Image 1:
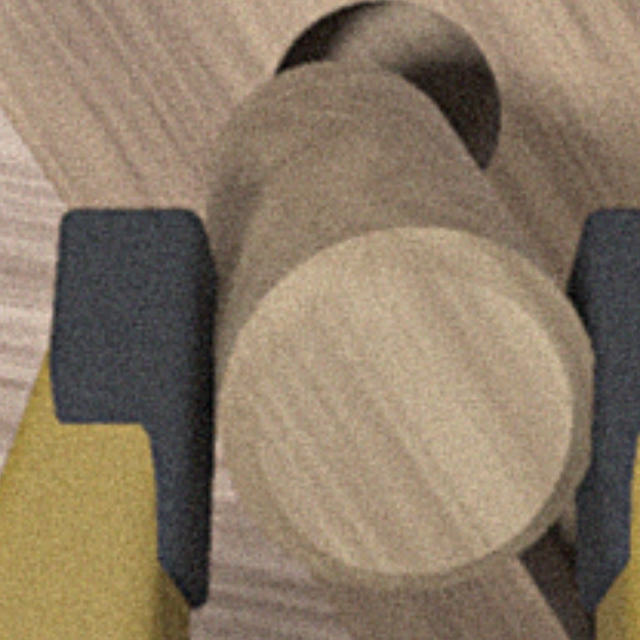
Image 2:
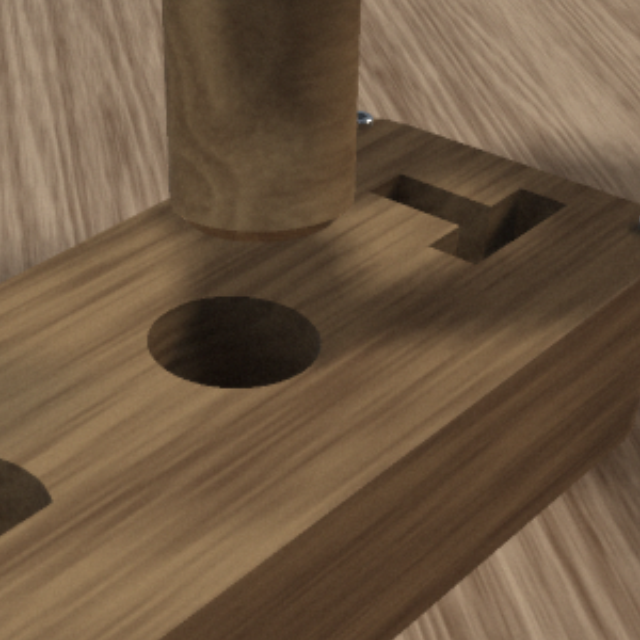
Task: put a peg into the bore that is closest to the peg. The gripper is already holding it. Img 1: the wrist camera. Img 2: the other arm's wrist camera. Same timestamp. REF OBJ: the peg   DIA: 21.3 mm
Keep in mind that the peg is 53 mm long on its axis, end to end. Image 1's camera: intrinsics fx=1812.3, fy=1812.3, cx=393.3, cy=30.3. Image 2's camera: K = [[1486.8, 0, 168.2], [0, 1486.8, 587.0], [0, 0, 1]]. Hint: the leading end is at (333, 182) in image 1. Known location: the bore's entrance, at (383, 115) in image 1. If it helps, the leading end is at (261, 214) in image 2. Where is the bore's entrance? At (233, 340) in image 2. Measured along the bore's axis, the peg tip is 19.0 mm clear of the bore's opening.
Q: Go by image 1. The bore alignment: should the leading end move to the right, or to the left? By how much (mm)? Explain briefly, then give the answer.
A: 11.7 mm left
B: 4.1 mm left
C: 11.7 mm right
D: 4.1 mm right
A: Leading end at (333, 182), bore at (383, 115)
Gap along the axis ≈ 19.0 mm
Pushed straight in, it lands at (340, 130)
Its miss has a component of 43.8 px to the left
Scale that way ≈ 10.73 px/mm
Offset = 43.8 / 10.73 = 4.1 mm
=> D
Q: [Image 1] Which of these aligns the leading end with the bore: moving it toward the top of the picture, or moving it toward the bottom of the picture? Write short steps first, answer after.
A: Leading end at (333, 182), bore at (383, 115)
Gap along the axis ≈ 19.0 mm
Pushed straight in, it lands at (340, 130)
Its miss has a component of 15.5 px toward the bottom of the picture
Scale that way ≈ 10.48 px/mm
Offset = 15.5 / 10.48 = 1.5 mm
=> up
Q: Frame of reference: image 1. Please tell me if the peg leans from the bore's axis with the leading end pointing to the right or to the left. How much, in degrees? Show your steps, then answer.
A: Leading end at (333, 182)
50 mm back along its center line: (409, 405)
If it were straight, that would be at (304, 411)
The difference has a component of 105.4 px to the right
At about 17.92 px/mm, that's 105.4 / 17.92 = 5.9 mm
Its back end leans asin(5.9 / 50) = 7° that way, so its leading end points to the left
=> left, 7 degrees
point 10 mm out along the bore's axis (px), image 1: (383, 140)
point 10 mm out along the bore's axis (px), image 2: (236, 269)
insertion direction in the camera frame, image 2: [0.00, 0.76, 0.66]
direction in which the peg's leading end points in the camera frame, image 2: [0.04, 0.82, 0.57]
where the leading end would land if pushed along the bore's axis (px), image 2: (255, 355)
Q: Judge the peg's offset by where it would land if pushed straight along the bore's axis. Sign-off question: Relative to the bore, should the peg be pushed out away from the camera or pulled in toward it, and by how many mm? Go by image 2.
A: Out away from the camera, 3.3 mm
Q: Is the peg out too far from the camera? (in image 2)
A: No
